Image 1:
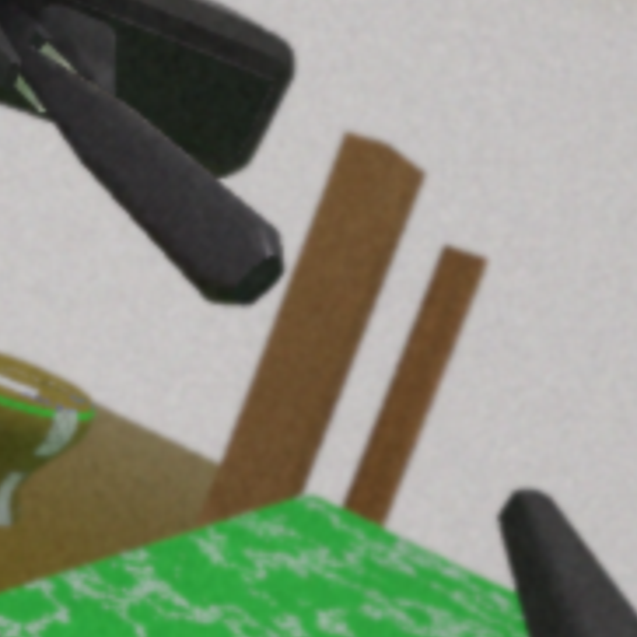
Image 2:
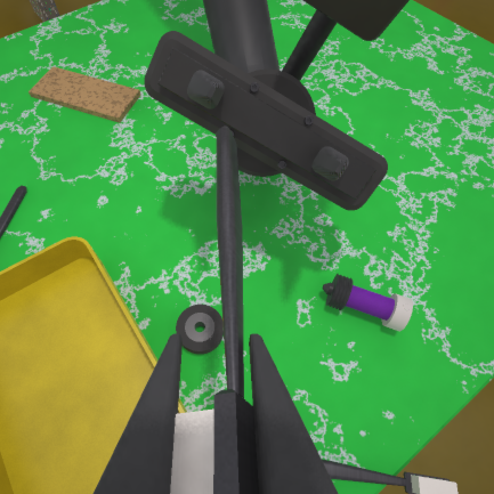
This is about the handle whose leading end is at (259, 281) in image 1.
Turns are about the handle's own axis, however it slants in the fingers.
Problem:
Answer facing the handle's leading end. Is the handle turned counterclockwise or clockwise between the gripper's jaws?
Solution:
Clockwise
